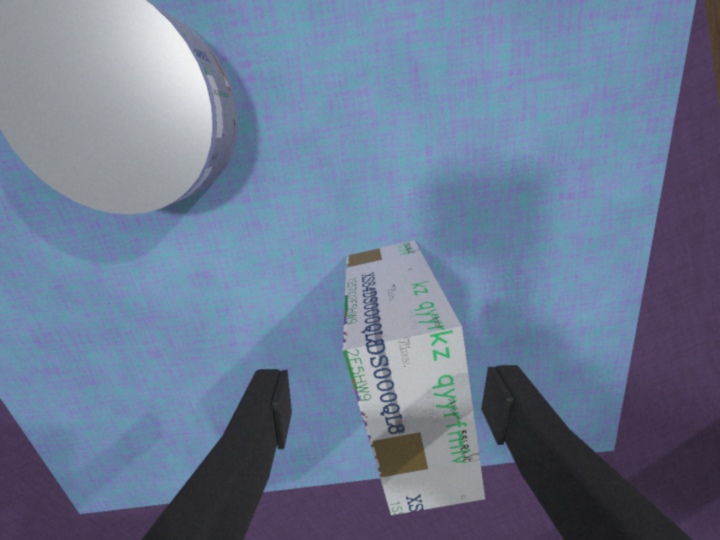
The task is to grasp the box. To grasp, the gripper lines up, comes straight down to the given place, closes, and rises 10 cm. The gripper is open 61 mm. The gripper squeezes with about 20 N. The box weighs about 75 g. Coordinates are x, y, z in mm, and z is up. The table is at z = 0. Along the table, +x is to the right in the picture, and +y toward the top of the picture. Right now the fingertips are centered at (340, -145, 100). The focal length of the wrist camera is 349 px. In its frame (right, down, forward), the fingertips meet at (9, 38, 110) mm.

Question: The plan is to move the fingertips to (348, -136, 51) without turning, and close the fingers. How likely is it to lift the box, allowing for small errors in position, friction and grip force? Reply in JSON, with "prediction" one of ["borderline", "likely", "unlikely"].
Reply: {"prediction": "likely"}

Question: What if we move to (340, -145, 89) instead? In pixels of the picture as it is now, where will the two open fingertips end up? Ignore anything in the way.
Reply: (295, 368) and (472, 365)

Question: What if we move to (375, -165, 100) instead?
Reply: (398, 435) and (578, 432)
